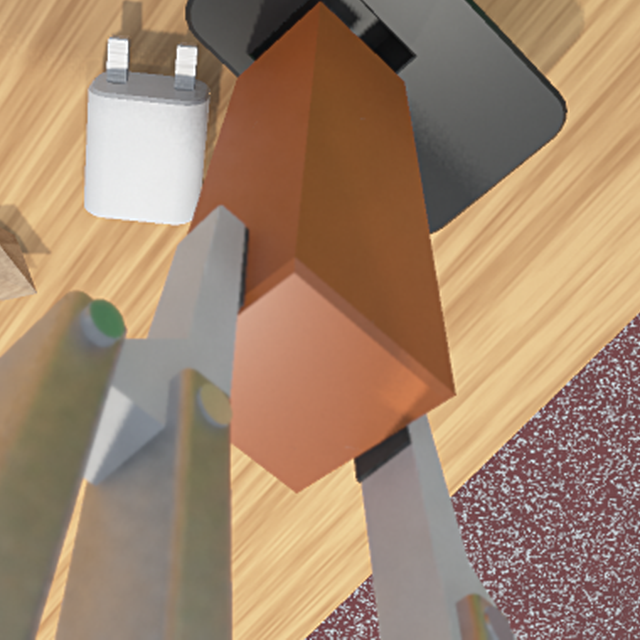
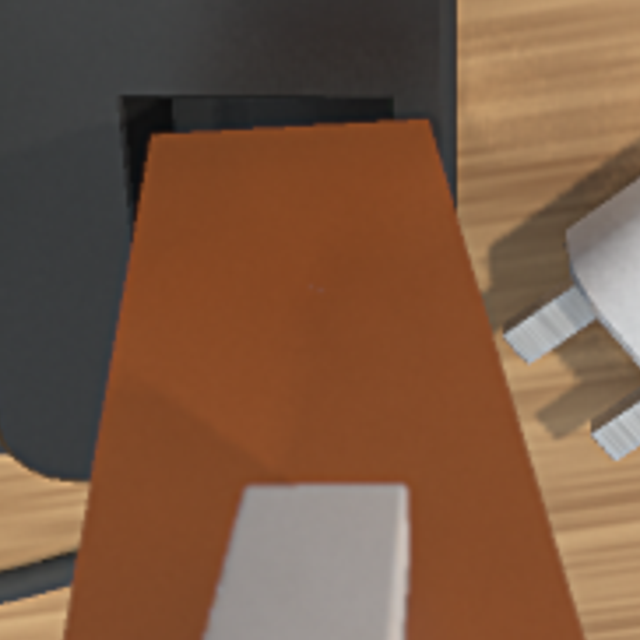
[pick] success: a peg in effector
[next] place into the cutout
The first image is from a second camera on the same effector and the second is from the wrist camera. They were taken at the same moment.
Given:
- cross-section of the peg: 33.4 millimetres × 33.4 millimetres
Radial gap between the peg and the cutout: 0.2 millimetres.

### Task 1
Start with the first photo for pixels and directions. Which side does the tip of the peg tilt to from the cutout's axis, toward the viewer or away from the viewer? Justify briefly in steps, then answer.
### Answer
Tip at (320,78)
50 mm back along its center line: (312,175)
If it were straight, that would be at (332,156)
The difference has a component of 16.3 px away from the viewer
At about 4.13 px/mm, that's 16.3 / 4.13 = 3.9 mm
Its rear end leans asin(3.9 / 50) = 4° that way, so its tip points toward the viewer
=> toward
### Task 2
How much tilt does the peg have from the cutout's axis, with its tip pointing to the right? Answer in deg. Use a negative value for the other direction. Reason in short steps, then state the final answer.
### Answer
Tip at (320,78)
50 mm back along its center line: (312,175)
If it were straight, that would be at (332,156)
The difference has a component of 23.4 px to the left
At about 4.55 px/mm, that's 23.4 / 4.55 = 5.1 mm
Its rear end leans asin(5.1 / 50) = 6° that way, so its tip points to the right
=> 6
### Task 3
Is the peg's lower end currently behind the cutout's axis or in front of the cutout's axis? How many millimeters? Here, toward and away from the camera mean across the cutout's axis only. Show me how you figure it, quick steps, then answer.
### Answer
The first photo: tip at (320,78), cutout at (332,55)
The second photo: tip at (299,247), cutout at (262,221)
Let g be the gap along the axis, d the offset away from the first photo's camera, and s the offset to the right in the first photo
s ≈ -4.7 mm
In the first photo it looks 5.5 mm out along the axis: 0.32 g + 0.95 d + 0.03 s = 5.5
In the second photo it looks 1.8 mm out along the axis: 0.43 g - 0.87 d - 0.24 s = 1.8
Solving: g = 8.1 mm, d = 3.2 mm
=> behind, 3.2 mm
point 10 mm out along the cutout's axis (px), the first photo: (335,66)
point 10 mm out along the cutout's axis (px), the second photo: (252,254)
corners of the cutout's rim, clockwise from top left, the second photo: (122,98), (389,100), (392,336), (143,334)
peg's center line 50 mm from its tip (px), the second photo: (312,459)
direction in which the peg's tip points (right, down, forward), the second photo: [-0.13, -0.40, 0.91]
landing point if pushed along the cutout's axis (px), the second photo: (305,221)
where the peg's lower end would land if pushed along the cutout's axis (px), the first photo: (318,68)
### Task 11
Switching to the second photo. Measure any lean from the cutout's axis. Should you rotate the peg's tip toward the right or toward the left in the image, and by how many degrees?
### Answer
Toward the right, 7°
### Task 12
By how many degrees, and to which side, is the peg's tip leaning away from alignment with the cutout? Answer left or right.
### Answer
7 degrees, left
